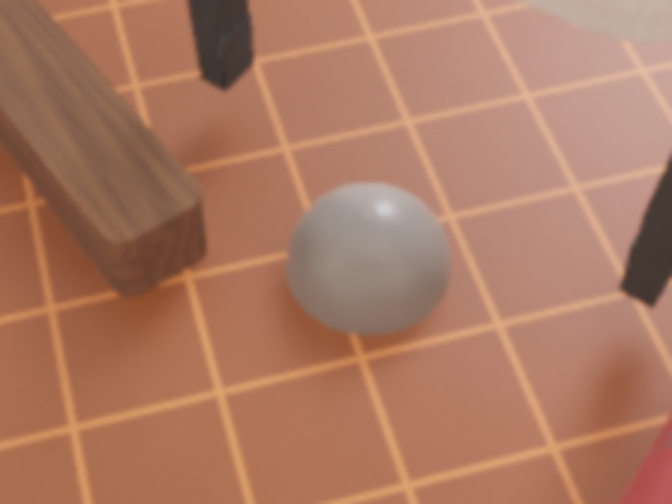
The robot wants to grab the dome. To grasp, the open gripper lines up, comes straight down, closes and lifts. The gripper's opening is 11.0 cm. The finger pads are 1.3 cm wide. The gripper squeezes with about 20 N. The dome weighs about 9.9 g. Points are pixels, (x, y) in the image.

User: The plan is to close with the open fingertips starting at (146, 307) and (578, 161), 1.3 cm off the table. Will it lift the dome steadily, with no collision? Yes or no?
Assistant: No
